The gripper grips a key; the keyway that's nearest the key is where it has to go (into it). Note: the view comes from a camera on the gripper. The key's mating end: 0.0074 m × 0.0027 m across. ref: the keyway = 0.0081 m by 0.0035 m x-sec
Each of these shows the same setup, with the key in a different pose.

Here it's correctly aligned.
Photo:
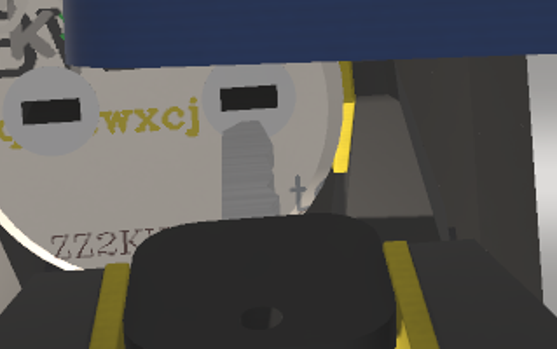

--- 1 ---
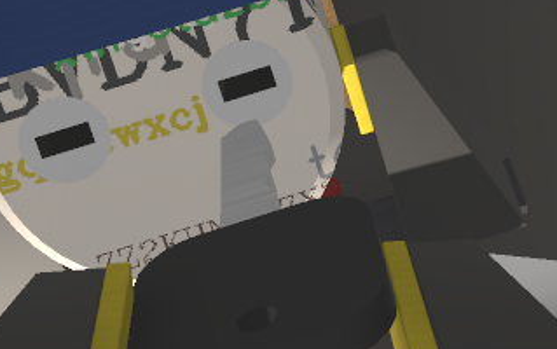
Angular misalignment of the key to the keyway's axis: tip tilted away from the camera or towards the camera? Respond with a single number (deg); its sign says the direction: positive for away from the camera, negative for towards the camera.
0.0

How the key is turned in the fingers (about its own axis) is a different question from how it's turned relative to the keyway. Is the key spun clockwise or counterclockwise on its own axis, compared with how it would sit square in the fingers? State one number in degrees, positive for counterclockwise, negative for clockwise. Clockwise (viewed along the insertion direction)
+14.1

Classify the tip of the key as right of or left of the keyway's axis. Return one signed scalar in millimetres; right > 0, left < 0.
0

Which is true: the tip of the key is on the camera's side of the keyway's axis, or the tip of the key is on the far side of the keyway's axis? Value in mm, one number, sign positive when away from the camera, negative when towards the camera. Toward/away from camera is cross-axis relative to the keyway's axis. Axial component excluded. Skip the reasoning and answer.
0
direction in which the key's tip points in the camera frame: [-0.09, -0.19, 0.98]

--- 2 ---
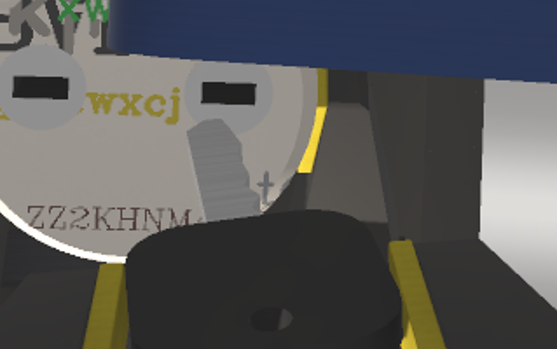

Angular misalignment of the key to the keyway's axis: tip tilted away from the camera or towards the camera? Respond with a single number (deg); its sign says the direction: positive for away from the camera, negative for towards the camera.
-0.4

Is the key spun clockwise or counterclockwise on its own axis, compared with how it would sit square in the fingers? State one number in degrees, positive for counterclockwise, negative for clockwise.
0.0

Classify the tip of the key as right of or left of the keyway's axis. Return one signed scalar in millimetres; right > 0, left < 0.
-2

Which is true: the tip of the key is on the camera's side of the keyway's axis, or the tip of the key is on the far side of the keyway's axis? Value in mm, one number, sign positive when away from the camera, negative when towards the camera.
-3
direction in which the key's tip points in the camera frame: [-0.21, -0.20, 0.96]

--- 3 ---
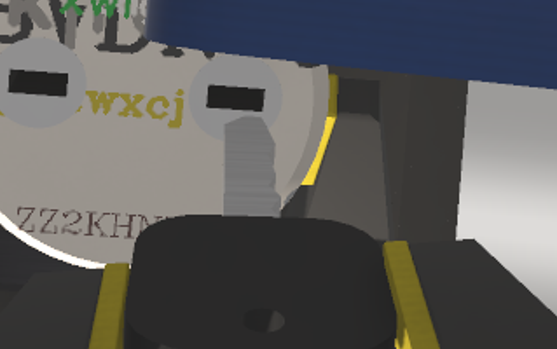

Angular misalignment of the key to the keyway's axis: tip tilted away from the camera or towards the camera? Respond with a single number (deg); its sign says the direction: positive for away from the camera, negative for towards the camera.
-0.9

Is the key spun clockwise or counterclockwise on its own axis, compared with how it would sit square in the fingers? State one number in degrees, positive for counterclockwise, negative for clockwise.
-6.7

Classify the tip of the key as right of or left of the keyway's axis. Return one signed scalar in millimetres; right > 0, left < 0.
+2

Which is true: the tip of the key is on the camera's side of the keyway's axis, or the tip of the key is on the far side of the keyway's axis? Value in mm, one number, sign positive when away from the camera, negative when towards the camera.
-1
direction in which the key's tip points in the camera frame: [-0.09, -0.20, 0.98]

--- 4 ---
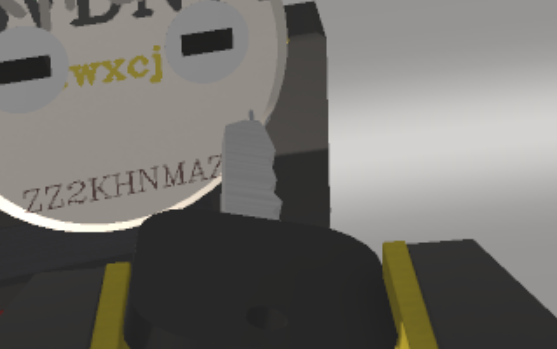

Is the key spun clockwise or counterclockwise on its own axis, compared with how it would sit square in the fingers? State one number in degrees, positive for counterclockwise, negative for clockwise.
-13.3

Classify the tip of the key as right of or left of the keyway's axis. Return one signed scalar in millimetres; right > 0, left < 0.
-1

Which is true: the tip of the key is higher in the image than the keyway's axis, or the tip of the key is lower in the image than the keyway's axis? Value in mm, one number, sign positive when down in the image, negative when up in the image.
+3
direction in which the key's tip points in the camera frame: [-0.09, -0.19, 0.98]

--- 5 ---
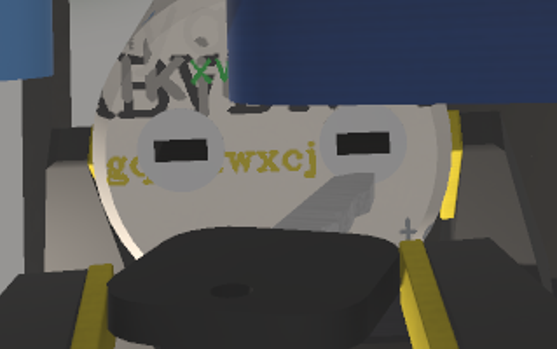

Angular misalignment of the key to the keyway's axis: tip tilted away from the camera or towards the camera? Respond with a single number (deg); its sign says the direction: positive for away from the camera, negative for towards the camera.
+9.4

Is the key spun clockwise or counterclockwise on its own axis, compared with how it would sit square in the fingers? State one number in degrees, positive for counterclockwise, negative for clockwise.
-2.2

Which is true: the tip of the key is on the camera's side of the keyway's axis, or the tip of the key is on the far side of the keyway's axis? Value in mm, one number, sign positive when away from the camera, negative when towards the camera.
-3
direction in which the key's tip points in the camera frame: [0.28, 0.00, 0.96]

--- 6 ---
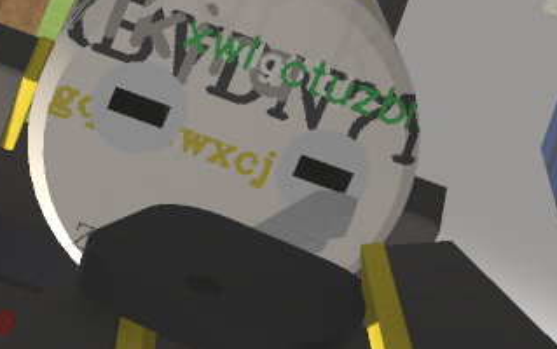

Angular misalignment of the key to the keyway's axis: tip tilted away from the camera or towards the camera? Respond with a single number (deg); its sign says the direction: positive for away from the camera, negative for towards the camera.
+19.2

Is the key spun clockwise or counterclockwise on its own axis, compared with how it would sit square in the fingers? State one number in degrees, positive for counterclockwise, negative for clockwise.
-22.1

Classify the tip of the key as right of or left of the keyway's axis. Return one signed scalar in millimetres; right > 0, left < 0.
+2

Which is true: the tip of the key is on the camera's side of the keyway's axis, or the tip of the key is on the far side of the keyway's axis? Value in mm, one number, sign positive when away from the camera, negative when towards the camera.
-1
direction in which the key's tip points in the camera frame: [0.29, 0.07, 0.96]

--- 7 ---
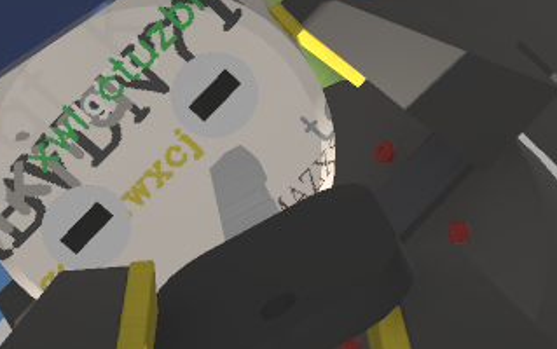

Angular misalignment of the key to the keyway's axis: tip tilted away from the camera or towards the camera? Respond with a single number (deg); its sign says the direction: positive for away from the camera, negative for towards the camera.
+1.2

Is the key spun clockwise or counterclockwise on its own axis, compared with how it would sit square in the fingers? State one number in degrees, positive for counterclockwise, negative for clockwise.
+23.5

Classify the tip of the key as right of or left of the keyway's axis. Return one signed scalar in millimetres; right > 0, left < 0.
+1

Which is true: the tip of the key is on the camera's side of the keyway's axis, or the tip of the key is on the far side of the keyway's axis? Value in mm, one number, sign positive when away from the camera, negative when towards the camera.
+2
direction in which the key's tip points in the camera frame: [-0.17, -0.09, 0.98]
